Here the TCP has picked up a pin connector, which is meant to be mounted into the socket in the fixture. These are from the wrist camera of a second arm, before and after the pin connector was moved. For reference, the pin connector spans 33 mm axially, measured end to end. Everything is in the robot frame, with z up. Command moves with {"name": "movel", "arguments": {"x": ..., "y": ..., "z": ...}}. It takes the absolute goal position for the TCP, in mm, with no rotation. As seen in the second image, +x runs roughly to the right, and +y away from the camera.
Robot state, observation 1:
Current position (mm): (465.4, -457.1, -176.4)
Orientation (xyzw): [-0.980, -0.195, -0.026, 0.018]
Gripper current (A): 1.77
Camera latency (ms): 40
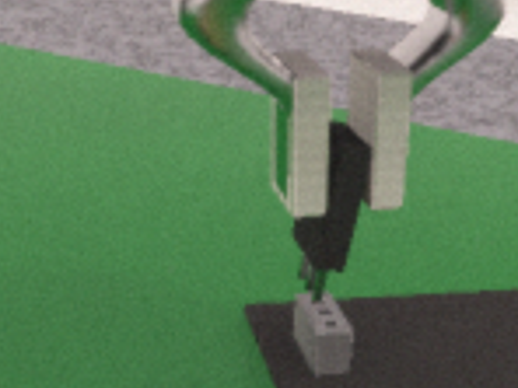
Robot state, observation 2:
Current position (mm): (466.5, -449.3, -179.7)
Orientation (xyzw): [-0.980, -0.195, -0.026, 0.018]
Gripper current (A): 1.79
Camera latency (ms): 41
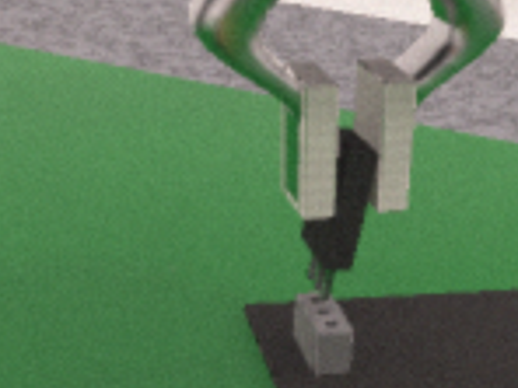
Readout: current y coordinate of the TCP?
-449.3
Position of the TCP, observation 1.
(465.4, -457.1, -176.4)
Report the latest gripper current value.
1.79 A
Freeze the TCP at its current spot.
{"name": "movel", "arguments": {"x": 466.5, "y": -449.3, "z": -179.7}}
